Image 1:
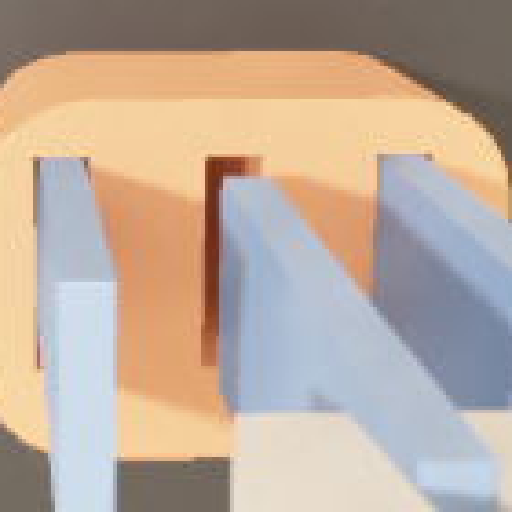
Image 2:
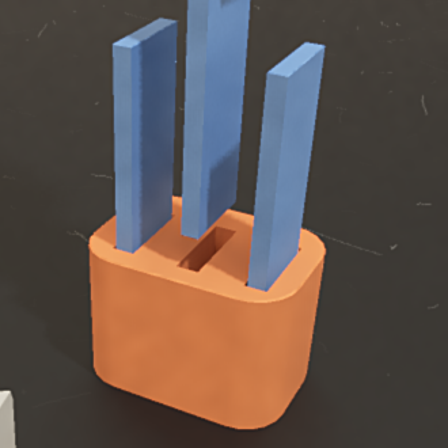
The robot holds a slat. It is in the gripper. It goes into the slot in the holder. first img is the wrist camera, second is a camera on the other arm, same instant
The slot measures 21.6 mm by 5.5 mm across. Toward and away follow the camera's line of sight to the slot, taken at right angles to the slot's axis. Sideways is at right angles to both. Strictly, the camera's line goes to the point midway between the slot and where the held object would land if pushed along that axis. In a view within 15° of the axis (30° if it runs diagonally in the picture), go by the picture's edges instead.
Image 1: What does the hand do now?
It's lined up and straight, so push it straight in.
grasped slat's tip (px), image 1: [241, 283]
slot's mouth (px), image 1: [231, 263]
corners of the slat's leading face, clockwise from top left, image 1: [222, 177], [267, 176], [261, 385], [217, 386]
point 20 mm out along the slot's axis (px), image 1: [260, 316]
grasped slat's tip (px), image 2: [209, 218]
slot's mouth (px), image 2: [207, 248]
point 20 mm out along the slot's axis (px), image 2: [211, 169]
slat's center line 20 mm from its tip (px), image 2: [213, 135]
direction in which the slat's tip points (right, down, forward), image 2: [0.00, 0.79, 0.62]
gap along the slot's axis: 7.8 mm
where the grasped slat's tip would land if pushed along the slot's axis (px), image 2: [207, 248]
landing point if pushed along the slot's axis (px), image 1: [231, 263]
